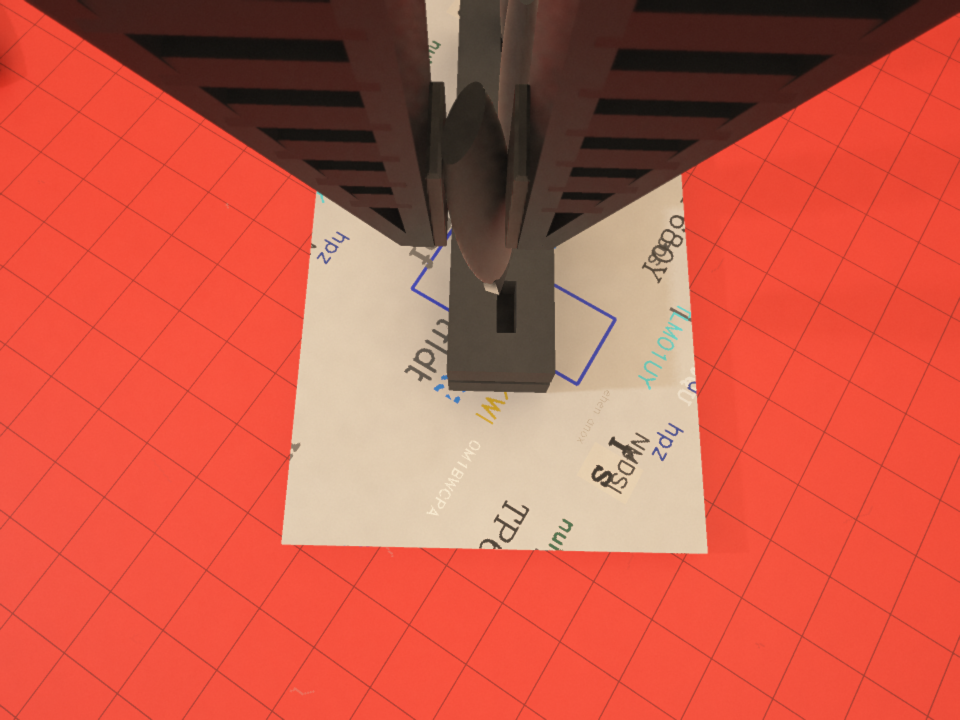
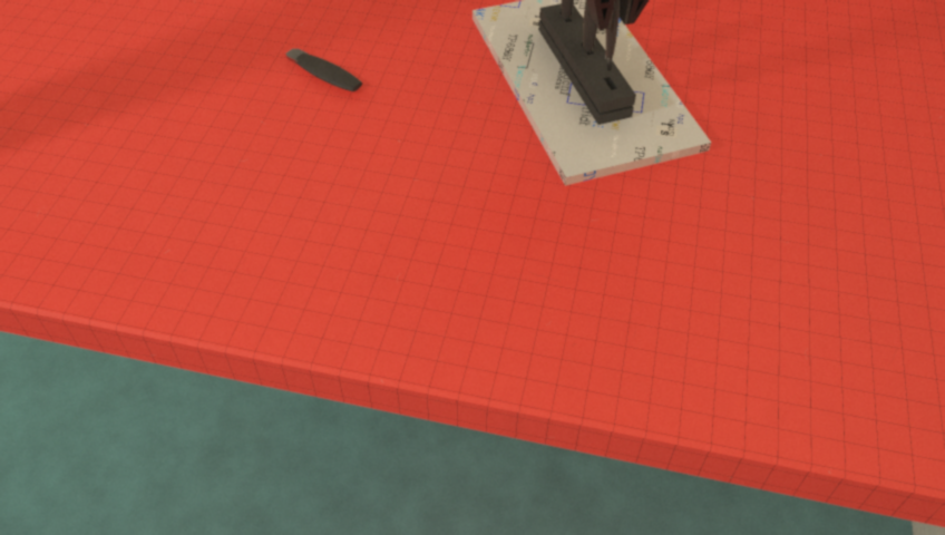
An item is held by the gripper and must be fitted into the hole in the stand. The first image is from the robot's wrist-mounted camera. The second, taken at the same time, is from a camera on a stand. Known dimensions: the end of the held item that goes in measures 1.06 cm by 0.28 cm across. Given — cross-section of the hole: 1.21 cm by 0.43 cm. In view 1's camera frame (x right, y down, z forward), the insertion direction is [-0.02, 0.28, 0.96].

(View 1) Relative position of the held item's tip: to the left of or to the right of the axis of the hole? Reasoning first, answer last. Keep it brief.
Lower end at (502, 272), hole at (506, 306)
Gap along the axis ≈ 10.9 mm
Pushed straight in, it lands at (499, 292)
Its miss has a component of 8.4 px to the left
Scale that way ≈ 4.6 px/mm
Offset = 8.4 / 4.6 = 1.8 mm
=> left
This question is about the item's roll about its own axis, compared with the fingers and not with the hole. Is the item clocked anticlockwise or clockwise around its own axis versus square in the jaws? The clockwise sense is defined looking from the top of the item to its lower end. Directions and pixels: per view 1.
clockwise
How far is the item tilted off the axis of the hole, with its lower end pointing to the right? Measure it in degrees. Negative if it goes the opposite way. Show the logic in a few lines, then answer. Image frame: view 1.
Lower end at (502, 272)
50 mm back along its center line: (474, 166)
If it were straight, that would be at (520, 119)
The difference has a component of 39.3 px to the left
At about 7.64 px/mm, that's 39.3 / 7.64 = 5.1 mm
Its top leans asin(5.1 / 50) = 6° that way, so its lower end points to the right
=> 6
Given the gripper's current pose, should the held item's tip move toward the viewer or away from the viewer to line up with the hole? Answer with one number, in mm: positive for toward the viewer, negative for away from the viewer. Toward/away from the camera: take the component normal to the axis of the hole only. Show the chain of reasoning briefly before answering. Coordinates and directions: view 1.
View 1: lower end at (502, 272), hole at (506, 306)
View 2: lower end at (608, 66), hole at (610, 83)
Let g be the gap along the axis, d the offset away from view 1's camera, and s the offset to the right in view 1
s ≈ -1.8 mm
In view 1 it looks 6.6 mm out along the axis: 0.36 g + 0.93 d + 0.02 s = 6.6
In view 2 it looks 9.8 mm out along the axis: 0.78 g + 0.57 d + 0.24 s = 9.8
Solving: g = 11.0 mm, d = 2.9 mm
=> 2.9
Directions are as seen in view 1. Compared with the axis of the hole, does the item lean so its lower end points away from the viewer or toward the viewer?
away
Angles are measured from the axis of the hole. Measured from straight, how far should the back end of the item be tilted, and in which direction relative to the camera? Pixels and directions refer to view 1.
8°, away from the camera
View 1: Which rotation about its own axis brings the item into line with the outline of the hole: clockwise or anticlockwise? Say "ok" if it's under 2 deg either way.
anticlockwise
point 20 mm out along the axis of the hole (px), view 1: (512, 268)
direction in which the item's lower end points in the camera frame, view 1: [0.10, 0.15, 0.98]
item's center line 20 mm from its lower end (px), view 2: (610, 42)
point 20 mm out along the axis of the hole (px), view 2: (614, 56)
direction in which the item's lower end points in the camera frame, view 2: [0.07, 0.50, 0.86]
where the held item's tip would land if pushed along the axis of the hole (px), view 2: (606, 80)
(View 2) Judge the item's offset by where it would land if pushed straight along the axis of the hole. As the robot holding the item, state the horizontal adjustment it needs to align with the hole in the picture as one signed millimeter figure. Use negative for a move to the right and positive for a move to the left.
-2.8 mm
